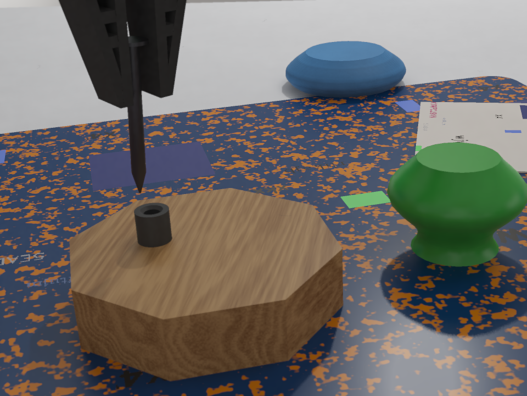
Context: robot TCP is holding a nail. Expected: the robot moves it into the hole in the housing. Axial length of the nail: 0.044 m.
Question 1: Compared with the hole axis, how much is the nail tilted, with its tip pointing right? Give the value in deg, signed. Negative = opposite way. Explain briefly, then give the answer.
Tip at x=140, y=192
30 mm back along its center line: x=134, y=91
If it were straight, that would be at x=128, y=92
The difference has a component of 6.0 px right
At about 3.67 px/mm, that's 6.0 / 3.67 = 1.6 mm
Its back end leans asin(1.6 / 30) = 3° that way, so its tip points left
Answer: -3
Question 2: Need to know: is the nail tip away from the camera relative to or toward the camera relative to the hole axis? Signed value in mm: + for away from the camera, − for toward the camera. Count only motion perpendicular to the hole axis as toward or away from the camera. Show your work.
Tip at x=140, y=192, hole at x=151, y=209
Gap along the axis ≈ 6.1 mm
Pushed straight in, it lands at x=142, y=212
Its miss has a component of 1.2 px toward the camera
Scale that way ≈ 1.4 px/mm
Offset = 1.2 / 1.4 = 0.9 mm
Answer: -0.9
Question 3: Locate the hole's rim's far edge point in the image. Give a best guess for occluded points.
x=151, y=206
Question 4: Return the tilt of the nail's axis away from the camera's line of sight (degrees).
69°
